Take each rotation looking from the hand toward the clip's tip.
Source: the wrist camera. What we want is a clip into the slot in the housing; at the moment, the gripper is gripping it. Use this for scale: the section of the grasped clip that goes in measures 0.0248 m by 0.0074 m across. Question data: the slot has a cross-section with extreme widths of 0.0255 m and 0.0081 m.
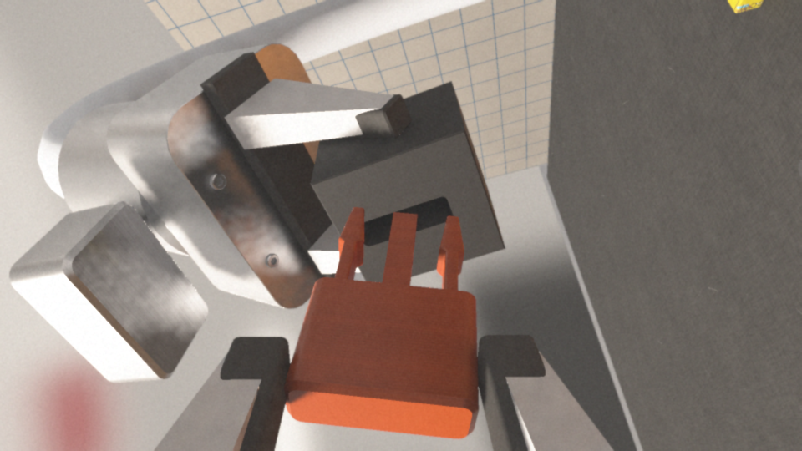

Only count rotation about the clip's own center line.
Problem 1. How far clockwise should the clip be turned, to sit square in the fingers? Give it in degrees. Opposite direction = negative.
-1.8
